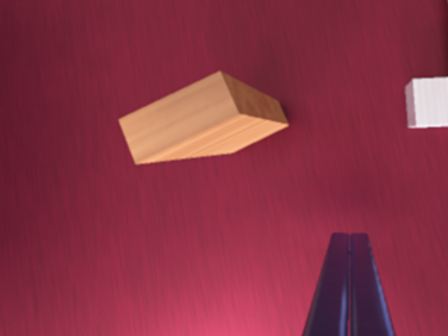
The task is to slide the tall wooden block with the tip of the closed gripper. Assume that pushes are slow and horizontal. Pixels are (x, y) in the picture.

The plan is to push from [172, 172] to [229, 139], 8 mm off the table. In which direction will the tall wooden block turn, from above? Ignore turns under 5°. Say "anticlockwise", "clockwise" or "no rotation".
no rotation
